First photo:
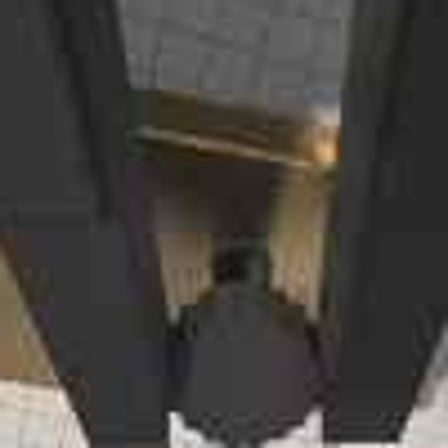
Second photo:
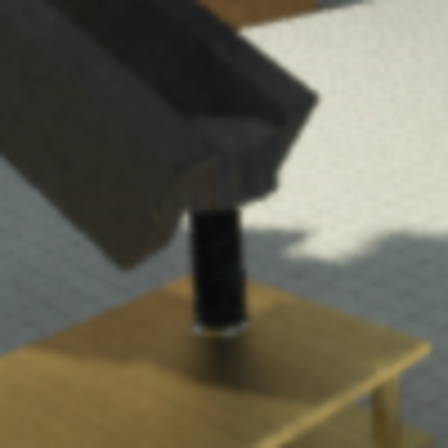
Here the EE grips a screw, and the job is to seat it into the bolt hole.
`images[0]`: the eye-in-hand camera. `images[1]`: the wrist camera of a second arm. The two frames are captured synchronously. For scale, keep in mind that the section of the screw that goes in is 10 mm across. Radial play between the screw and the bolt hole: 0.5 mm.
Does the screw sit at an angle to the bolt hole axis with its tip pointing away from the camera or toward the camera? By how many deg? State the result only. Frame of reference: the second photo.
0 degrees

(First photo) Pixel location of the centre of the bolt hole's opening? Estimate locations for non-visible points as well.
(241,266)

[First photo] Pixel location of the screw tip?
(241,270)

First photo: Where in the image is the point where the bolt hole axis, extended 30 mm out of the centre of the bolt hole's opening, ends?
(243,366)

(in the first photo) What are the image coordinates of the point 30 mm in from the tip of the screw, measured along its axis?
(243,370)

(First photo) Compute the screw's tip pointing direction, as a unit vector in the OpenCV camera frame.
[-0.04, -0.64, 0.77]

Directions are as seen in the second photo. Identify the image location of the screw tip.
(221,319)

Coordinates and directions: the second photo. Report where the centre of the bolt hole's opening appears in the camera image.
(219,321)

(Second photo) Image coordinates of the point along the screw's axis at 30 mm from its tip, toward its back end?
(209,155)

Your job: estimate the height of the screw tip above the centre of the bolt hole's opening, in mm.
0 mm

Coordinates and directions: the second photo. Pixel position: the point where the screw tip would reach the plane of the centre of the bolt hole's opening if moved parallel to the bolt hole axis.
(221,322)

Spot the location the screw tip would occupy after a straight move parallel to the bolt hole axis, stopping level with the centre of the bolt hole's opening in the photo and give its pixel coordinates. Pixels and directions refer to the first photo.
(241,268)
